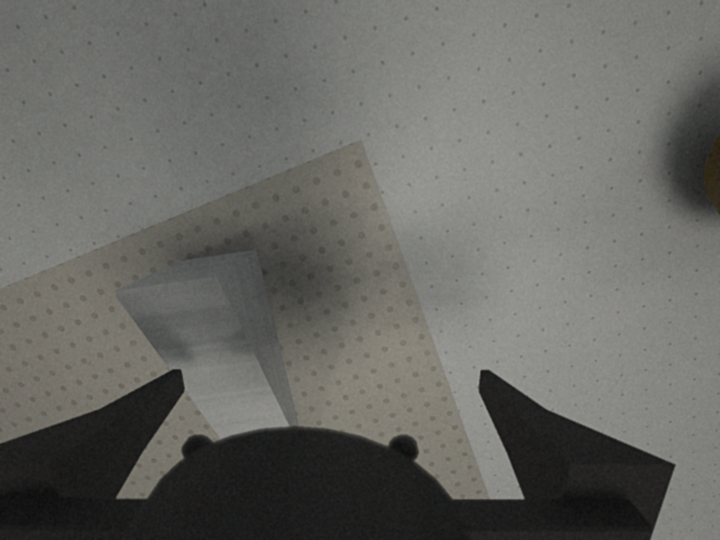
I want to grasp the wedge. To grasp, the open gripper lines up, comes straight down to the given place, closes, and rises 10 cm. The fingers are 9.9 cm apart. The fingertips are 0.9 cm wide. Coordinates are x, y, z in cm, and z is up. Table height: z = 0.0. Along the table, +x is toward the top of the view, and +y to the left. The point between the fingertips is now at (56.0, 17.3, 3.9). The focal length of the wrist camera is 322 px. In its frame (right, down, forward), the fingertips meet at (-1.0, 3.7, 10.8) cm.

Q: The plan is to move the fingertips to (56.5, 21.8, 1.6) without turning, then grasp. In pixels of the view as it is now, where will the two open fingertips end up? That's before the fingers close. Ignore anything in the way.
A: (102, 333) and (348, 333)

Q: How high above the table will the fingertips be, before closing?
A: 1.6 cm

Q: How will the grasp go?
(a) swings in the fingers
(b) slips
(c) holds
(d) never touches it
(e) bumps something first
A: c

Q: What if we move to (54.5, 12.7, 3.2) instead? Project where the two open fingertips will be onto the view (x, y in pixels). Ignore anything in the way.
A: (324, 402) and (591, 403)

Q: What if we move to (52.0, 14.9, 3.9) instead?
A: (265, 473) and (534, 473)

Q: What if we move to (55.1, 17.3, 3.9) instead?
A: (187, 402) and (476, 402)

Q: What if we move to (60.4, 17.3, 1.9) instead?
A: (194, 237) and (472, 237)

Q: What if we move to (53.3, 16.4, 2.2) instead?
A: (237, 409) and (479, 410)

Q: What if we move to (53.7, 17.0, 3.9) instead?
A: (201, 436) and (481, 436)

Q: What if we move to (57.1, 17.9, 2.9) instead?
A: (177, 334) and (454, 334)
